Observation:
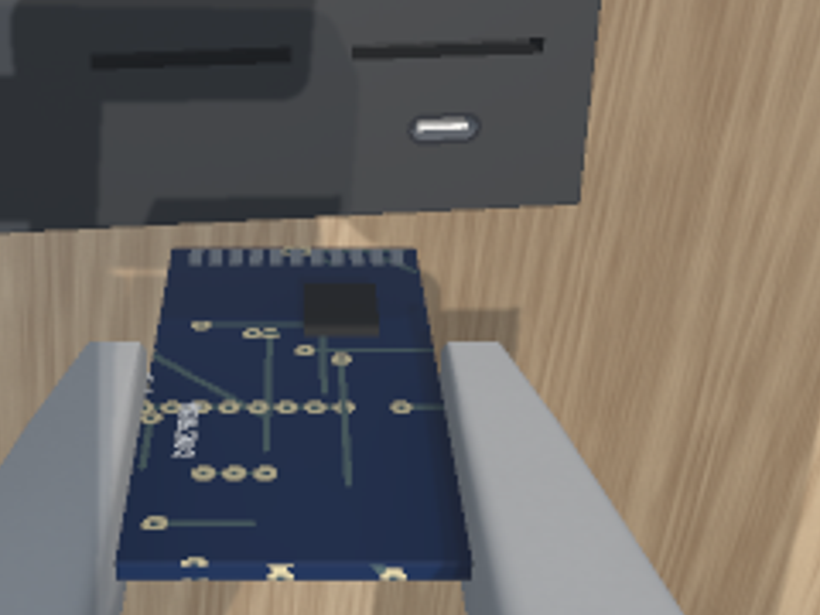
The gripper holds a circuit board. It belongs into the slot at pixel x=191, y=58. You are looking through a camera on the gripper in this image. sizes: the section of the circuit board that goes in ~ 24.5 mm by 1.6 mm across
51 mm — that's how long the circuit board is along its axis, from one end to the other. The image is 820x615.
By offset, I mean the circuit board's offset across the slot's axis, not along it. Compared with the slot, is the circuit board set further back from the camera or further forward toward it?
Further back
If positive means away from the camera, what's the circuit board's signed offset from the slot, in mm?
+10.8 mm
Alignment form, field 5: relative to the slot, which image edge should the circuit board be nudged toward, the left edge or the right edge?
Left edge
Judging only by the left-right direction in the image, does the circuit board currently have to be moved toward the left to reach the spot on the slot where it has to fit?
Yes
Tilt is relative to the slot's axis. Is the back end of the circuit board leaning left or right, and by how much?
Left, 7.8°
